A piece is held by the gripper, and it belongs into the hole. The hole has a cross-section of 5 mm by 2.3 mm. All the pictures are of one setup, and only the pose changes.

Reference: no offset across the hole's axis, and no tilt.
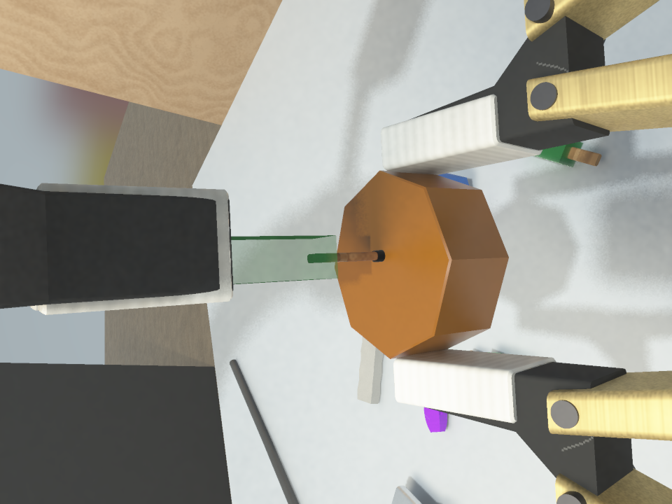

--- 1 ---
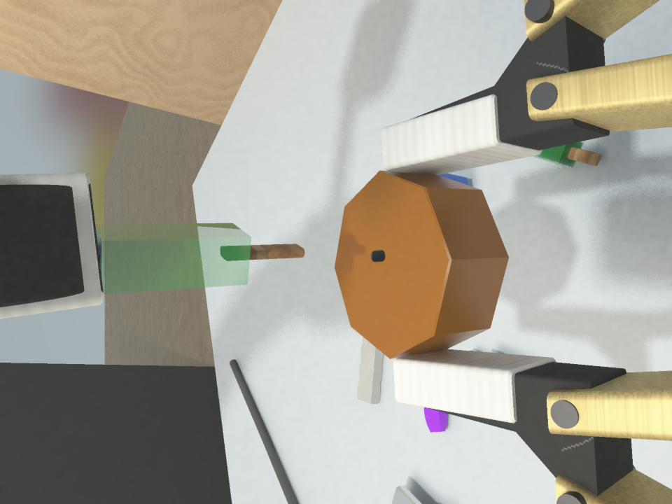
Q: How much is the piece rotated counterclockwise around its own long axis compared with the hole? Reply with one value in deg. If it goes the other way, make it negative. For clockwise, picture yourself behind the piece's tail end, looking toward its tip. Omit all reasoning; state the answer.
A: -20
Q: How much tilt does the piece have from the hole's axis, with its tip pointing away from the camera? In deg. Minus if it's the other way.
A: -2
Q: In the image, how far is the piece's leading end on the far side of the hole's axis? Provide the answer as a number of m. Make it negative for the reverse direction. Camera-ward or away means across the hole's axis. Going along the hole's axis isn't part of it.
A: -0.0057
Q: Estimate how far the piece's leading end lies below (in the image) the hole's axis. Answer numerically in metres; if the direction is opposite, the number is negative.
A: -0.0016
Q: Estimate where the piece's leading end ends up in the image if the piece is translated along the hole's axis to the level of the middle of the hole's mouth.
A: (393, 248)
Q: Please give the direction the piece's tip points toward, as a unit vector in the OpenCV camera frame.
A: [0.87, -0.04, 0.49]
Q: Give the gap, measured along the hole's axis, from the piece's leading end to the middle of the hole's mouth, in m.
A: 0.0228 m

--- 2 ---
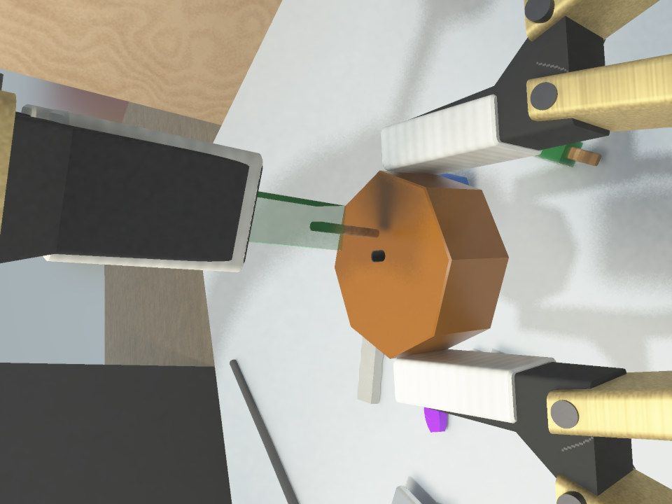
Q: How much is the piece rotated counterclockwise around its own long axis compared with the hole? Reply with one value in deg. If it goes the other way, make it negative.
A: -6
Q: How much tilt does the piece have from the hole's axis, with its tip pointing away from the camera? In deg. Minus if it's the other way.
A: +8
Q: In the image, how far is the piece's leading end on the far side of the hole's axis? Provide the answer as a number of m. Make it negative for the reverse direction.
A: -0.0029
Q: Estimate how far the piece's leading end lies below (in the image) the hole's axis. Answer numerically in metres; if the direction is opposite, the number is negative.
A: -0.0050
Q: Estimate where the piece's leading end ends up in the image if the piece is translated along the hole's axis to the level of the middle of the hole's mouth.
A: (385, 233)
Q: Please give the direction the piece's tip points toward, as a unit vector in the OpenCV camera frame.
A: [0.78, 0.07, 0.62]
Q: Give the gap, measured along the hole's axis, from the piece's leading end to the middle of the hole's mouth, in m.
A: 0.0035 m

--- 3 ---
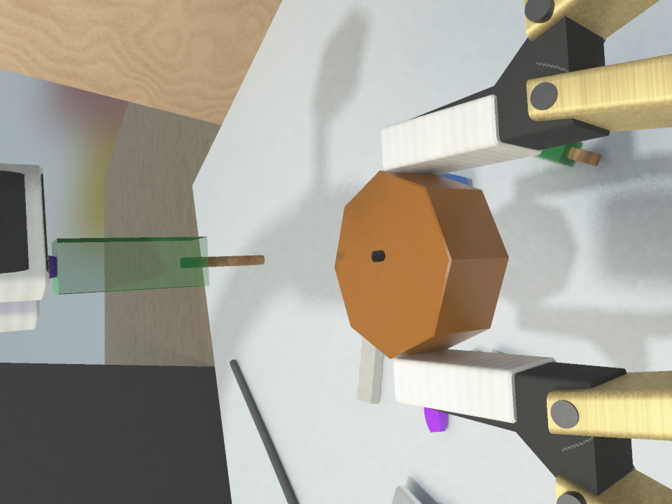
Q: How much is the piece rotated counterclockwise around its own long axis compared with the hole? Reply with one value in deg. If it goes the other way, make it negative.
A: 0
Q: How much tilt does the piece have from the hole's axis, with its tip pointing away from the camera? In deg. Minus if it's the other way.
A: 0
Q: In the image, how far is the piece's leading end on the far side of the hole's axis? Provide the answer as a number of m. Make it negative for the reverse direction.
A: +0.0001
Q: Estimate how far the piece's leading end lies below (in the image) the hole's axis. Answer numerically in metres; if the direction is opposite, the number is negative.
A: 0.0000
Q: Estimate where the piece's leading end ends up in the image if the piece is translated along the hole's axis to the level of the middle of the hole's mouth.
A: (377, 256)
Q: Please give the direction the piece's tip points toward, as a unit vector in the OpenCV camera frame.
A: [0.86, -0.03, 0.51]
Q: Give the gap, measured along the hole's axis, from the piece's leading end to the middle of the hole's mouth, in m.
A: 0.0285 m

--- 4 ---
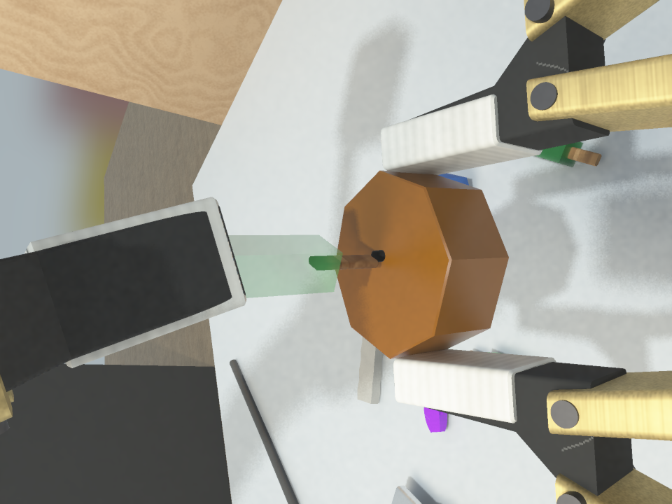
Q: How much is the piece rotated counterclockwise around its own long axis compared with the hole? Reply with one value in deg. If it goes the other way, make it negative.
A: -27
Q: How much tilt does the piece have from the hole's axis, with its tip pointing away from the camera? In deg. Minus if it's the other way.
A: +2
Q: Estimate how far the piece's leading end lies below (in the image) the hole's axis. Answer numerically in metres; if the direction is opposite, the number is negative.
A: +0.0011
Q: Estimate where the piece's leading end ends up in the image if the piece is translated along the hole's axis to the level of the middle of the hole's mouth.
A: (378, 260)
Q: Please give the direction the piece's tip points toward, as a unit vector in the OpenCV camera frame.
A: [0.84, -0.02, 0.54]
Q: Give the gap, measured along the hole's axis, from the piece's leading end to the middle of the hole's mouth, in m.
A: 0.0015 m

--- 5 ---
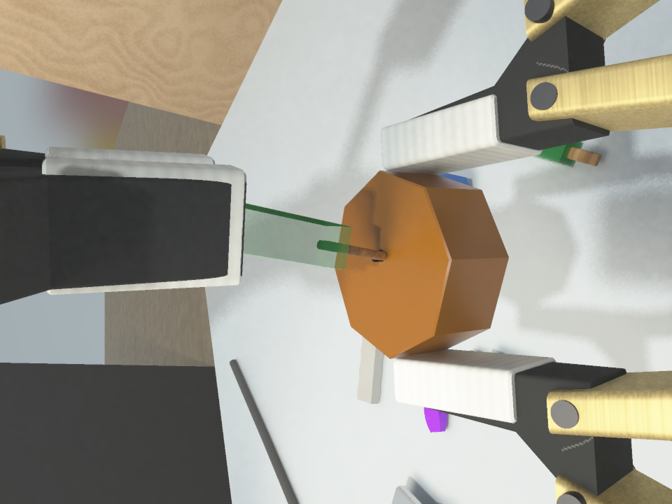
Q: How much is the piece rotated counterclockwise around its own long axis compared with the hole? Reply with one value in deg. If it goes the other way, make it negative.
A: -7
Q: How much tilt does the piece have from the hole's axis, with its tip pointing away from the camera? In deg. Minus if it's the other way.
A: +4
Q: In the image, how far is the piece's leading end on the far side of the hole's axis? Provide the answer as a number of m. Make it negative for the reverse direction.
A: -0.0019
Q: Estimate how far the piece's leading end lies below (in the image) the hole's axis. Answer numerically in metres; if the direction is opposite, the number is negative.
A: -0.0001
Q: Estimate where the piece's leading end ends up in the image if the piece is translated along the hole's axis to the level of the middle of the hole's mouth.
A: (383, 255)
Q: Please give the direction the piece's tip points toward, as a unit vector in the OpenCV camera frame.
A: [0.81, 0.15, 0.56]
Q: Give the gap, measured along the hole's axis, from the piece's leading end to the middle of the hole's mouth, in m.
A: 0.0010 m

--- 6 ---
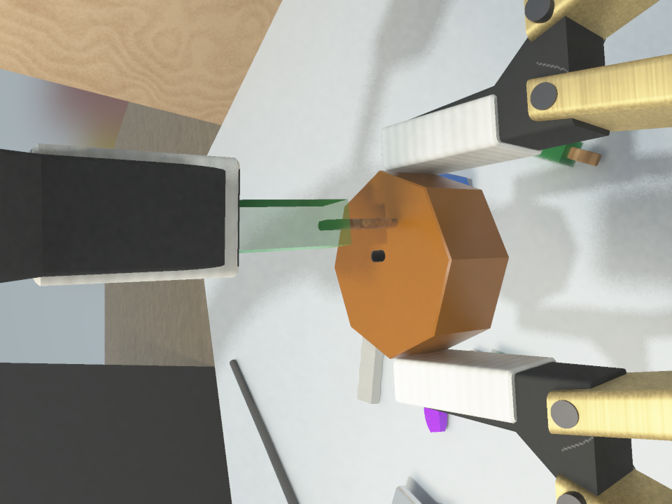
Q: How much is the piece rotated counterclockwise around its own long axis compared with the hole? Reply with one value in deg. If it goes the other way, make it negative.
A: +1
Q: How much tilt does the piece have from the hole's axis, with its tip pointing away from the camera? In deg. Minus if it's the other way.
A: -1
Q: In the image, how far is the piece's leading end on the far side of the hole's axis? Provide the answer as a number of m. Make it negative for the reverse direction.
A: -0.0064
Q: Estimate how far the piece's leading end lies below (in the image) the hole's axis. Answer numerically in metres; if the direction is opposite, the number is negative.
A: -0.0071
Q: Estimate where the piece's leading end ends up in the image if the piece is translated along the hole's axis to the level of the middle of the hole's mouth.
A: (395, 223)
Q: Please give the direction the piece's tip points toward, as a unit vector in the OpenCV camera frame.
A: [0.86, -0.05, 0.50]
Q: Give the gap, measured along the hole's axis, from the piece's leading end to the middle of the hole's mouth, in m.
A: 0.0025 m
